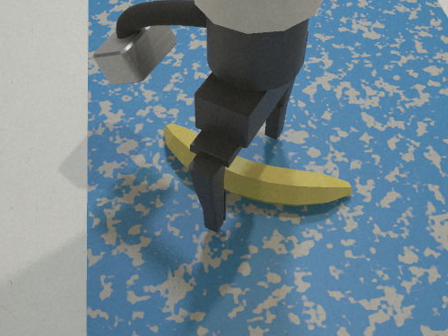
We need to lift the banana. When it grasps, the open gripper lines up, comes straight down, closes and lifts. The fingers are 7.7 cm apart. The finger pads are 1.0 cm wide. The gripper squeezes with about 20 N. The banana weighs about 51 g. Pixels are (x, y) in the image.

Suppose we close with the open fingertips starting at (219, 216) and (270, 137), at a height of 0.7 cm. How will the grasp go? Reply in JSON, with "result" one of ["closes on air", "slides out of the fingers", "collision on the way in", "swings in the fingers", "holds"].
{"result": "holds"}
